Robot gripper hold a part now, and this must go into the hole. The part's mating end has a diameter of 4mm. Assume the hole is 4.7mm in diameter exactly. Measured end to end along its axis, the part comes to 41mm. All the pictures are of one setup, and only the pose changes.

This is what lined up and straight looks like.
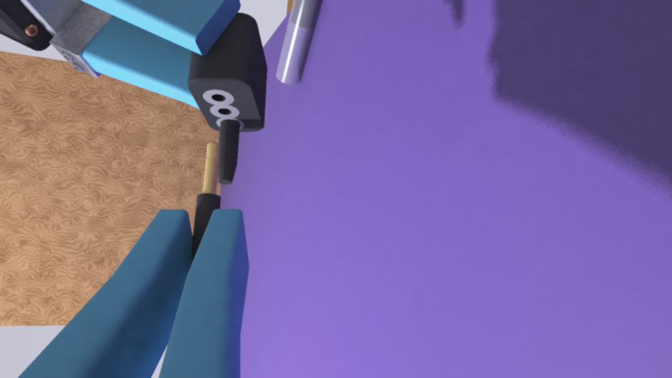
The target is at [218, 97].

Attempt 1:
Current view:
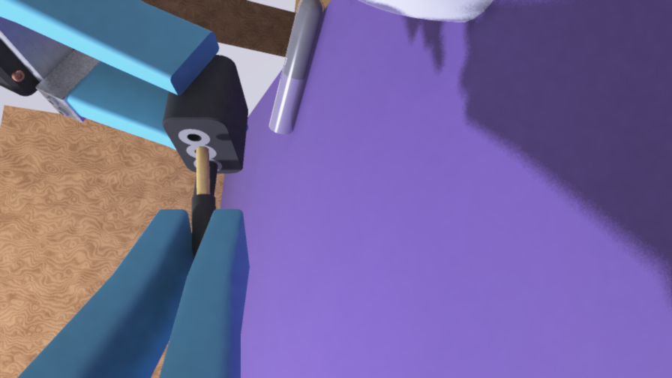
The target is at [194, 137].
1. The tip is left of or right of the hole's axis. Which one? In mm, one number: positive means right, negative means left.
3
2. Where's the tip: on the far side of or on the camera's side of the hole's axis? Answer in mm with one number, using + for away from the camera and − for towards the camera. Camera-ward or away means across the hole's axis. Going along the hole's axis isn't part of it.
-1
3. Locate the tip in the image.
[202, 148]

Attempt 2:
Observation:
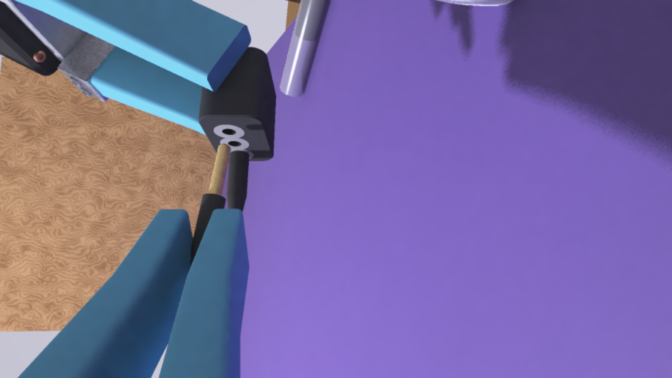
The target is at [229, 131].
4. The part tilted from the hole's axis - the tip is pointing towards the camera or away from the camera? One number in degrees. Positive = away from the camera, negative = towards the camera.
0.7
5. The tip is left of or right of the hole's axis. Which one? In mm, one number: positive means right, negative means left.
-1
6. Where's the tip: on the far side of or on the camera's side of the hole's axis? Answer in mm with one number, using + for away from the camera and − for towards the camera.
-3
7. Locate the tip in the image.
[225, 145]

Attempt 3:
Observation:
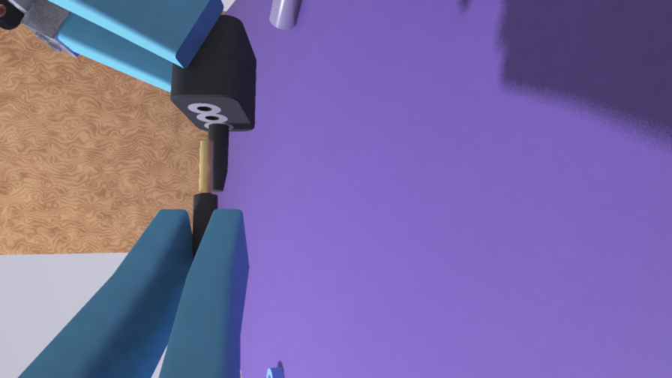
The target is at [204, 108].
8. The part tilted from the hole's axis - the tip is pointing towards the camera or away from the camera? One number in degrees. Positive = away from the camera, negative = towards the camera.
5.8
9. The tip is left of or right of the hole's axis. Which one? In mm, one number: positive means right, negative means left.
1
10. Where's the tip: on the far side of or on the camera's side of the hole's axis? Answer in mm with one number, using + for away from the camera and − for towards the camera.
1
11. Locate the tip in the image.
[206, 140]

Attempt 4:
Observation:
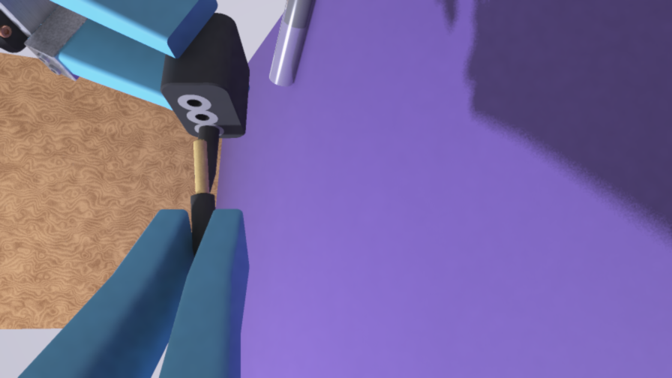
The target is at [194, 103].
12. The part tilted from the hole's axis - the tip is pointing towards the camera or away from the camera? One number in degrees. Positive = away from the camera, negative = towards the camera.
-3.5
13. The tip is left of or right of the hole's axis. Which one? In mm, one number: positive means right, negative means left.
3
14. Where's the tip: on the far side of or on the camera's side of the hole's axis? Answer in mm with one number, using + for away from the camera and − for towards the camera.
3
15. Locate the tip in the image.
[199, 140]

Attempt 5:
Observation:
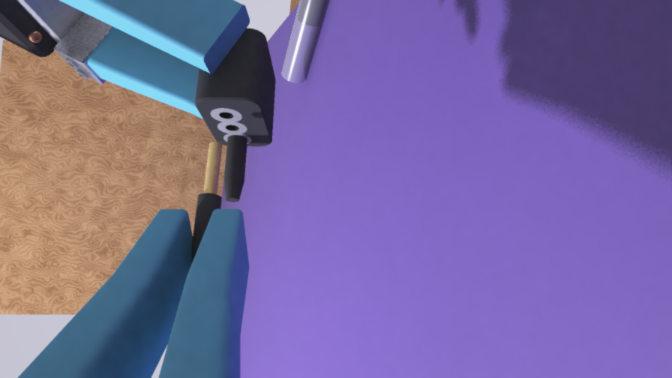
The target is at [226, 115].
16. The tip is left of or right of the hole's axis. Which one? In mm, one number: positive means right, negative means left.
-2
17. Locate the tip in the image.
[216, 142]

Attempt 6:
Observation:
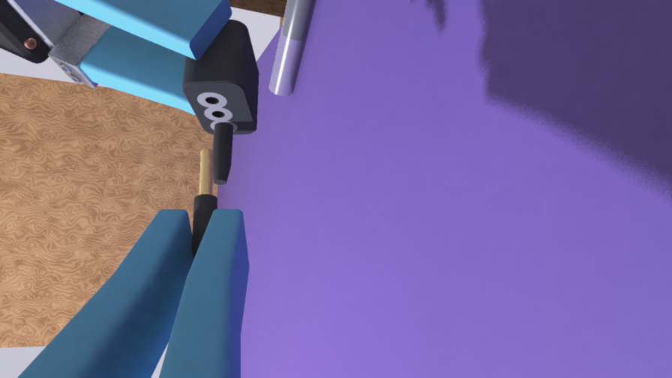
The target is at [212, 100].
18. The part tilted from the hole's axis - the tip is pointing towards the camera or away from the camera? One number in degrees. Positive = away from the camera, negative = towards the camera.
6.9
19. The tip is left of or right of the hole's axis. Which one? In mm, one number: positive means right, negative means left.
0
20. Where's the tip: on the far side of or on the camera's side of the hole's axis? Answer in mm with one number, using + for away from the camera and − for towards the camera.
-1
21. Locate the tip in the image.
[207, 150]

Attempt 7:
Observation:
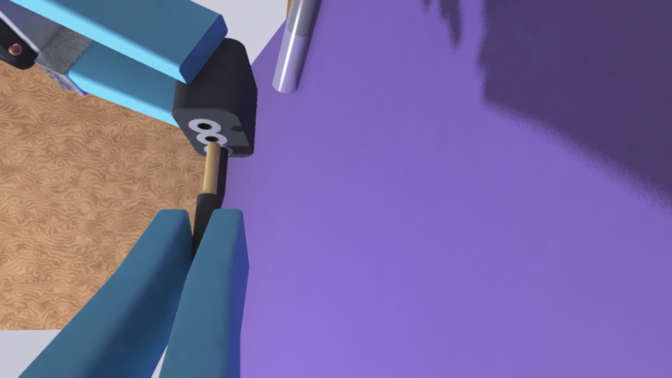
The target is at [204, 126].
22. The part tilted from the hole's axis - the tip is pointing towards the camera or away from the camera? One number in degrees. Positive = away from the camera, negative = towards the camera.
-0.2
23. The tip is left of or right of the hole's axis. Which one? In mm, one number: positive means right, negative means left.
3
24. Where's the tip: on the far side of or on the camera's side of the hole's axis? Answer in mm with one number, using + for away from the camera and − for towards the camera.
1
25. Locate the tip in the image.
[214, 143]
